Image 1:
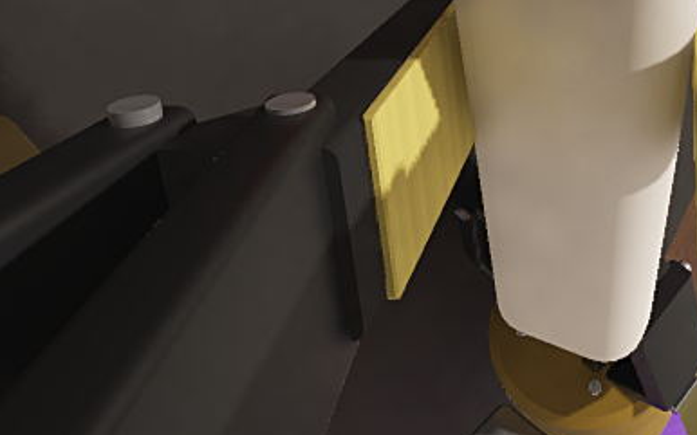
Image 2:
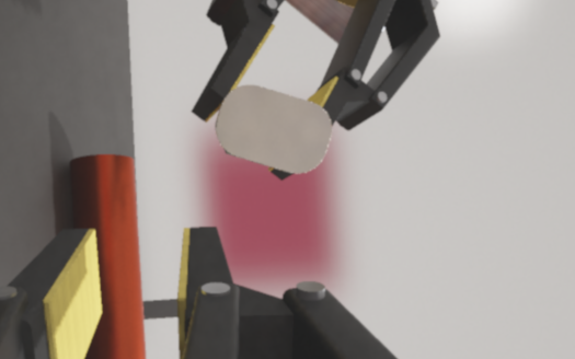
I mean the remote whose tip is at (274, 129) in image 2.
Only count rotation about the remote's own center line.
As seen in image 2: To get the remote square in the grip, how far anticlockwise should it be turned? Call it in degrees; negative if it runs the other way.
-20
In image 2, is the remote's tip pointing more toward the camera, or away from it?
Toward
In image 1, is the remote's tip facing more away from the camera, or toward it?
Away
